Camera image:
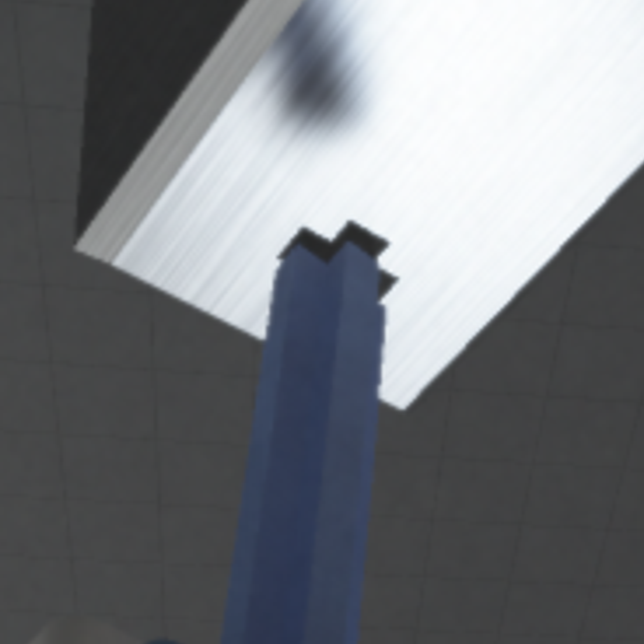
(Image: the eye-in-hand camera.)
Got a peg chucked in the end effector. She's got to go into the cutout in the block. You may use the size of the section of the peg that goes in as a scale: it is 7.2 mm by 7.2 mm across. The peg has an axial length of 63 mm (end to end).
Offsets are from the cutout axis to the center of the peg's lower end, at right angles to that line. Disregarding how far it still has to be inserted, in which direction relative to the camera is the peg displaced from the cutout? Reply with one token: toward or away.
toward

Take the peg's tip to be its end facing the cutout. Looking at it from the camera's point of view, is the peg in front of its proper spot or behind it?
front

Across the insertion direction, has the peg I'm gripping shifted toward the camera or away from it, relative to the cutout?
It has shifted toward the camera.

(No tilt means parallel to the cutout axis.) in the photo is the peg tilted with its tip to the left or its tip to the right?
right

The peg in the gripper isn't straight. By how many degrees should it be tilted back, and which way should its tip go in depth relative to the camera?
8°, tip toward the camera

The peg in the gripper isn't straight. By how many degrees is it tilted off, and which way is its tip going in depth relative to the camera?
8°, tip away from the camera

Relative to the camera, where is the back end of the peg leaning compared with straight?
Toward the camera
